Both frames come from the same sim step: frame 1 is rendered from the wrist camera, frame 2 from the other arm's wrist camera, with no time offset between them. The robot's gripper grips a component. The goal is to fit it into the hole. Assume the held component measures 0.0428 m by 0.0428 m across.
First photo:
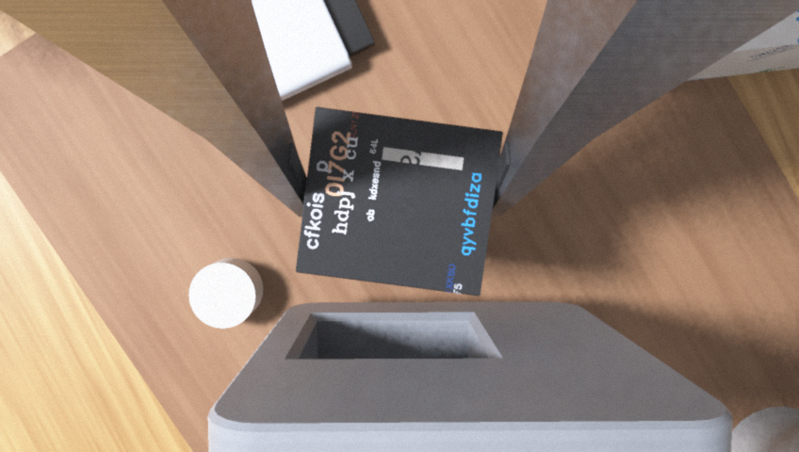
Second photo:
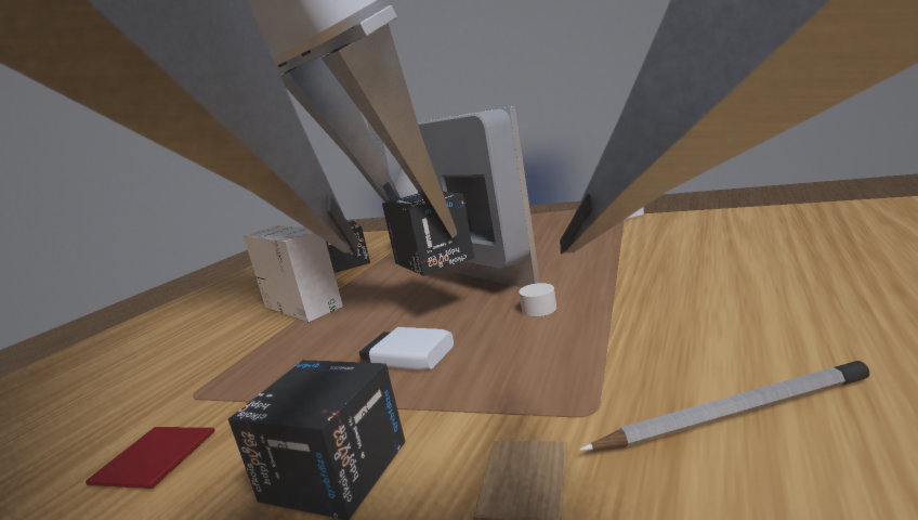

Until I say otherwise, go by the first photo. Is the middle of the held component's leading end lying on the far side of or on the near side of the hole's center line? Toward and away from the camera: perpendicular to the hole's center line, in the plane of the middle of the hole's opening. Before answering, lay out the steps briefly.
The first photo: leading end at (389, 271), hole at (393, 332)
The second photo: leading end at (452, 222), hole at (467, 209)
Let g be the gap along the axis, d the offset away from the first photo's camera, and s the offset to the right in the first photo
s ≈ -1.0 mm
In the first photo it looks 15.8 mm out along the axis: 0.97 g + 0.24 d = 15.8
In the second photo it looks 5.1 mm across the axis (down is positive): 0.97 d - 0.24 s = 5.1
Solving: g = 15.0 mm, d = 5.0 mm
Answer: far side
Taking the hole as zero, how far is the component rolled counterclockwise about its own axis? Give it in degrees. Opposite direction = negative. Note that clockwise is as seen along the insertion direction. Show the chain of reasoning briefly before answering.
Across its leading end, its midline runs from (308, 261) to (469, 282)
Matched to the hole, that would run from (308, 261) to (469, 281)
So it's rolled about 1° clockwise
Answer: -1
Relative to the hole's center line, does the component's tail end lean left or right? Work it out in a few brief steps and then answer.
Leading end at (389, 271)
30 mm back along its center line: (404, 158)
If it were straight, that would be at (389, 157)
The difference has a component of 15.0 px right
At about 3.84 px/mm, that's 15.0 / 3.84 = 3.9 mm
Its tail end leans asin(3.9 / 30) = 7° that way, so its leading end points left
Answer: right
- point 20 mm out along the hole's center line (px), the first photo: (393, 255)
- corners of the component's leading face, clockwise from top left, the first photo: (295, 272), (318, 252), (461, 271), (480, 296)
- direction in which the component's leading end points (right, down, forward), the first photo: [-0.13, 0.99, 0.07]
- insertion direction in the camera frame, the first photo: [0.00, 1.00, 0.08]
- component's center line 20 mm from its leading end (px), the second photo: (426, 230)
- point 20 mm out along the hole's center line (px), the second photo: (444, 217)
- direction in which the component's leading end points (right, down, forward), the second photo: [0.84, -0.30, 0.45]
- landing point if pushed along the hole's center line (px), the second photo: (469, 216)
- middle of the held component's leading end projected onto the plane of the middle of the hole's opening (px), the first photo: (389, 327)
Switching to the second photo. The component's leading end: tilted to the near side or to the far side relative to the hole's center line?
near side
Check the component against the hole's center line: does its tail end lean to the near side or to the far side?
far side
